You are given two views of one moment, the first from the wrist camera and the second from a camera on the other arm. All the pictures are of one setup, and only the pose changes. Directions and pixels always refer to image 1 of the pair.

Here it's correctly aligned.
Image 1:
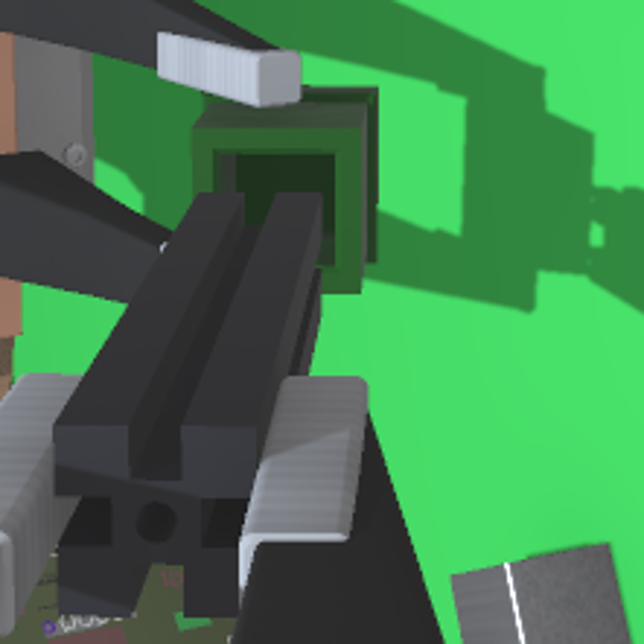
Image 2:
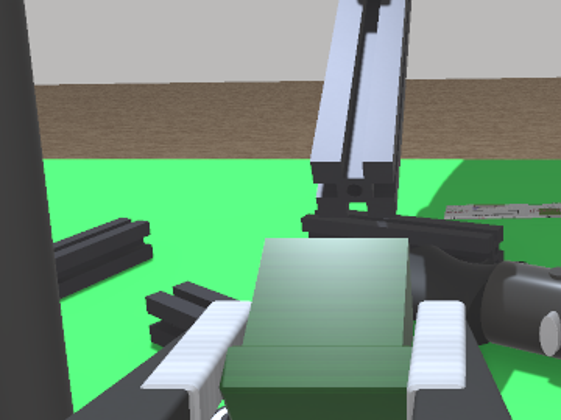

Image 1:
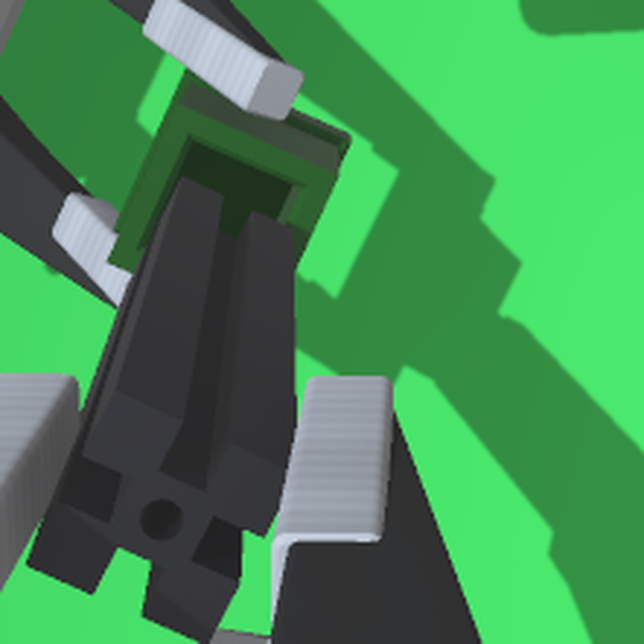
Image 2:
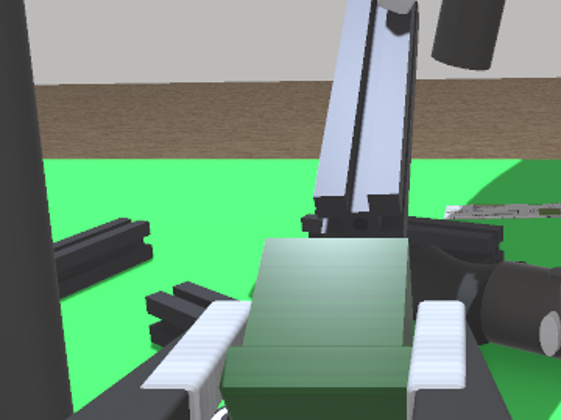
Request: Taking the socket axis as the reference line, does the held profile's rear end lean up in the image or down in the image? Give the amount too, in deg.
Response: 0.5° down
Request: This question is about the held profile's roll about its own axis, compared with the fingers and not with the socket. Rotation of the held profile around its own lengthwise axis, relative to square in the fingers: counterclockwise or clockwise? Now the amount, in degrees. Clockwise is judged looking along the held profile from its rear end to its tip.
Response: 27.1° clockwise
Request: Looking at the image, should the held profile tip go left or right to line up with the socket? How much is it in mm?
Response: 0.7 mm right
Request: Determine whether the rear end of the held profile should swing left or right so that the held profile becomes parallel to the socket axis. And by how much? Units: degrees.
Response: 1.3° left
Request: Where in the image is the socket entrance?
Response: (222, 219)
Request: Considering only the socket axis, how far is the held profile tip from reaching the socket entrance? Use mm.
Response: 13.2 mm

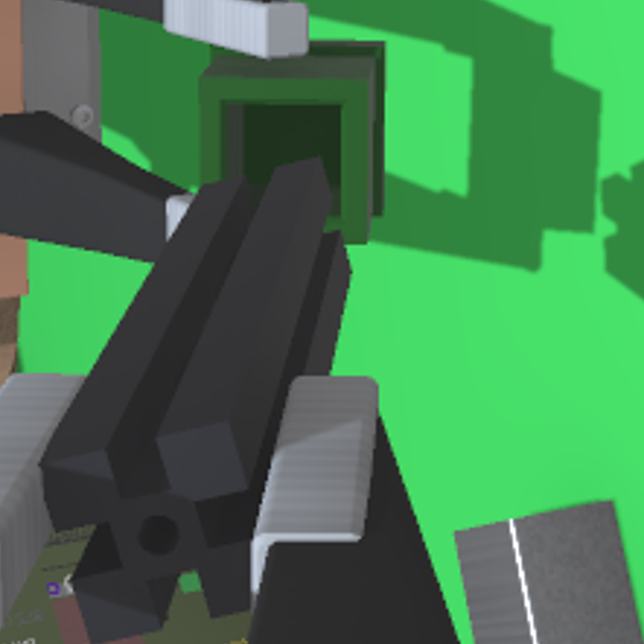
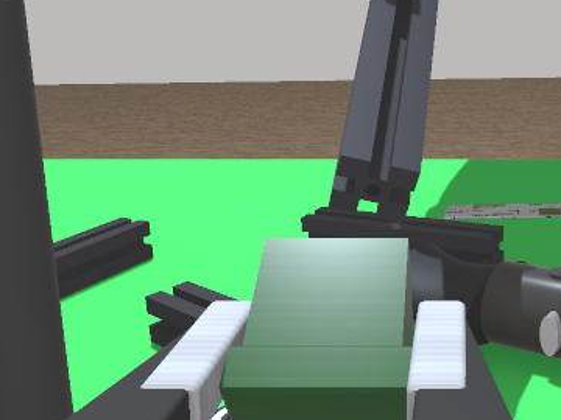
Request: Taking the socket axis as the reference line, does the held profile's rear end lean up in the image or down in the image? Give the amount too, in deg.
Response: 2.5° down
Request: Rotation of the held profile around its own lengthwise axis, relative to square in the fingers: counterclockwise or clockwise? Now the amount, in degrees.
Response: 14.8° counterclockwise
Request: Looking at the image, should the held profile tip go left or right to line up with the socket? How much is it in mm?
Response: 1.2 mm left
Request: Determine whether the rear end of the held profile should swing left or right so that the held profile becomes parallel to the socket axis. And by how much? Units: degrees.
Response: 1.1° right
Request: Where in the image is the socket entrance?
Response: (283, 161)
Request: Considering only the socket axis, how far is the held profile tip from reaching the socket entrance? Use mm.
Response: 23.0 mm

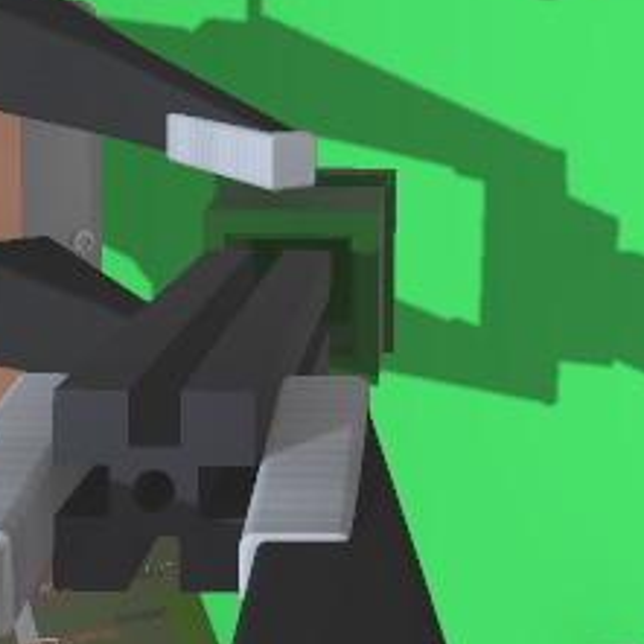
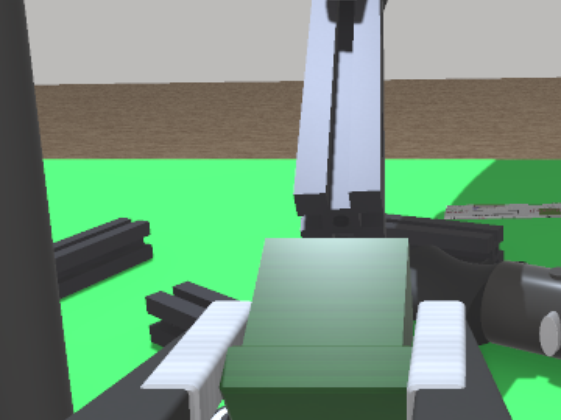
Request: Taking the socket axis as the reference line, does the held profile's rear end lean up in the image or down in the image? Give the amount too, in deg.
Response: 3.9° up
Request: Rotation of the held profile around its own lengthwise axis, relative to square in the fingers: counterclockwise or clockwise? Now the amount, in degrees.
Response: 0.0°
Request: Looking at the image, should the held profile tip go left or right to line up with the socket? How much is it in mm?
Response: 1.6 mm right
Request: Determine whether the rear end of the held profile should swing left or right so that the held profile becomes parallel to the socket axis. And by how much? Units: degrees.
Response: 0.4° right
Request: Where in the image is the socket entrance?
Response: (290, 298)
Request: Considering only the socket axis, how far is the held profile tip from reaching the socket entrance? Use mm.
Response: 12.5 mm
